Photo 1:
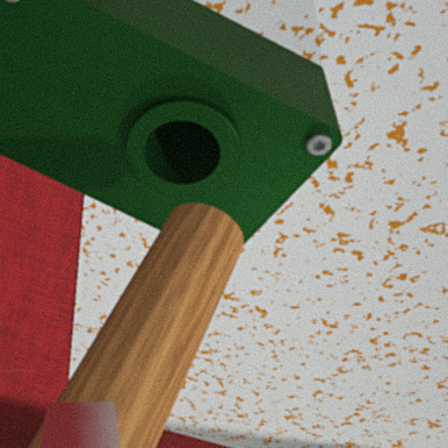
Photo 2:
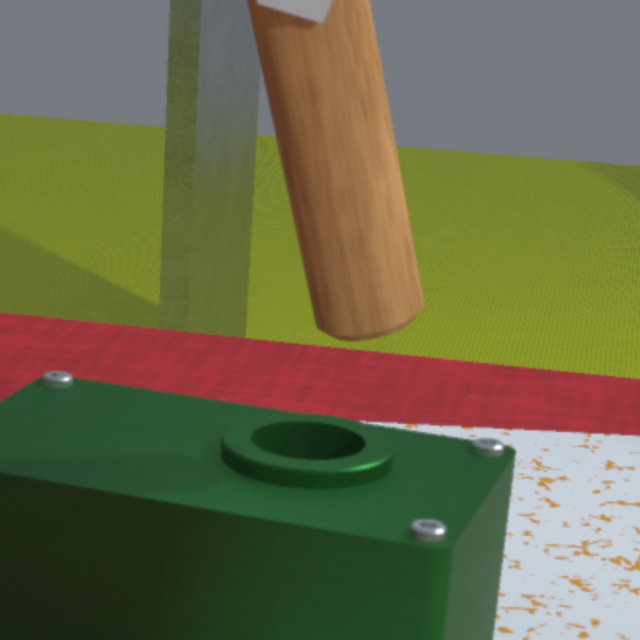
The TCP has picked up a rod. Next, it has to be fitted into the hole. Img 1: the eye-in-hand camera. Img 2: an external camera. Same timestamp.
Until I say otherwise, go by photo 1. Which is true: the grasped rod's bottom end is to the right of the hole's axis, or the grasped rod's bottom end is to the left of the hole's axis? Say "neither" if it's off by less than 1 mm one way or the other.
Right

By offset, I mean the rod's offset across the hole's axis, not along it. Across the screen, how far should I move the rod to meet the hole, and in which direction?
9.5 mm to the left

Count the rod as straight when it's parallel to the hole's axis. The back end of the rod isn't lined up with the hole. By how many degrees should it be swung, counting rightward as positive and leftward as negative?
+16°

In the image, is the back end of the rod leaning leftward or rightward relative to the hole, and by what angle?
Leftward, 16°

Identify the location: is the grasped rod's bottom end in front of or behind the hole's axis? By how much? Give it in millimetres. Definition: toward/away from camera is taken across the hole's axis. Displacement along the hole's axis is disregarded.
Behind, 5.8 mm

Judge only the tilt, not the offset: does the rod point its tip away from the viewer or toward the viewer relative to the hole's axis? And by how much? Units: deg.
Toward, 4°

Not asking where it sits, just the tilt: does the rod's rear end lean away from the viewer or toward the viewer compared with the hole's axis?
Away
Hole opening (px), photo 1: [181, 153]
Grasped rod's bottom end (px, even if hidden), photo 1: [207, 228]
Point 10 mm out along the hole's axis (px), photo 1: [178, 173]
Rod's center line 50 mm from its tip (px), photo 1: [123, 389]
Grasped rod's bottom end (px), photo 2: [371, 322]
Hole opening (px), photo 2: [308, 440]
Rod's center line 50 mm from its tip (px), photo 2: [319, 57]
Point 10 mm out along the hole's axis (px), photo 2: [311, 391]
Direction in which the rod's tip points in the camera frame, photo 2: [0.23, 0.84, 0.49]
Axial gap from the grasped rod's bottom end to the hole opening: 25.4 mm
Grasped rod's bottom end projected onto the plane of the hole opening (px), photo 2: [360, 450]
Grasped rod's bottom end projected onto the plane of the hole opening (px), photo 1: [211, 173]

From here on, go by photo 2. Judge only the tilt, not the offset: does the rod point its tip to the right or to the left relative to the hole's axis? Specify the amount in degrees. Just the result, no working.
Right, 15°

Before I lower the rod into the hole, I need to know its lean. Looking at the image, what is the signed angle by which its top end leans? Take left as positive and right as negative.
15°

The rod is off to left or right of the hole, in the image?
Right

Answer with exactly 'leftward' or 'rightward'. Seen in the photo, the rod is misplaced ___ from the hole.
rightward
